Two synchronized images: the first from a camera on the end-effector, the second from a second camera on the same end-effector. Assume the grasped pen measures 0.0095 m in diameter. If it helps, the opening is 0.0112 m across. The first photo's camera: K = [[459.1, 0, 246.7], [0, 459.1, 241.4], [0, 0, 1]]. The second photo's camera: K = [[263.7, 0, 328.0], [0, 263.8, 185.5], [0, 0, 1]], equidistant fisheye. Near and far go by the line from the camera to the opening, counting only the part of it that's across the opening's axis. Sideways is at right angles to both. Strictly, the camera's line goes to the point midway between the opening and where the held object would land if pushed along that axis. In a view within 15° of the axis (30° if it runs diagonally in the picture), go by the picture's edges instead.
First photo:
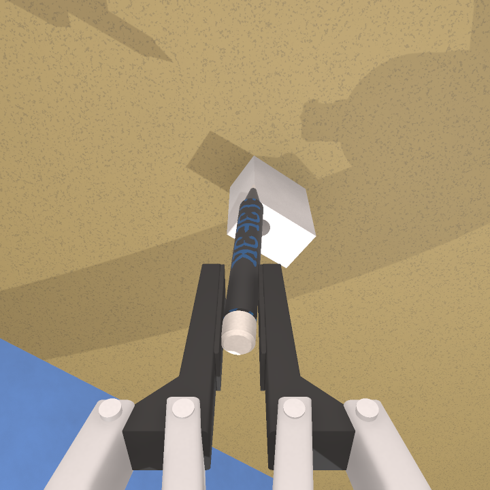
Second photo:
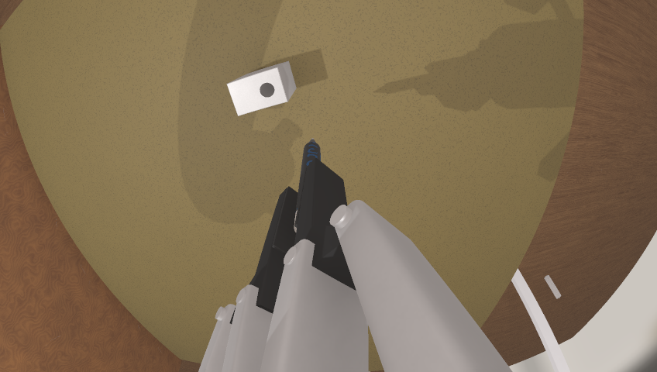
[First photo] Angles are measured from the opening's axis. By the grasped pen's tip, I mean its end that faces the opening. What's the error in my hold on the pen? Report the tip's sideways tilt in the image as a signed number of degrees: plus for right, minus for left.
3°

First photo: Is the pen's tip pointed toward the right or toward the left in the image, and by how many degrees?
Toward the right, 3°

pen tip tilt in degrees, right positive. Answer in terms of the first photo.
3

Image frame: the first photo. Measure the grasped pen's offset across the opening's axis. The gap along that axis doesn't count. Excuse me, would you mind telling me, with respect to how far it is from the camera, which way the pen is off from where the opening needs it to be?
Too near the camera

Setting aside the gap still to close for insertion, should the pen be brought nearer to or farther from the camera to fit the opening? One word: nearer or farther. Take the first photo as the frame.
farther

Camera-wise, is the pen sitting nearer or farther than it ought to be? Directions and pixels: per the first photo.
nearer

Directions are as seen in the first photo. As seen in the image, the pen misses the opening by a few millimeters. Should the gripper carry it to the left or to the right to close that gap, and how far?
To the right, 2.2 mm
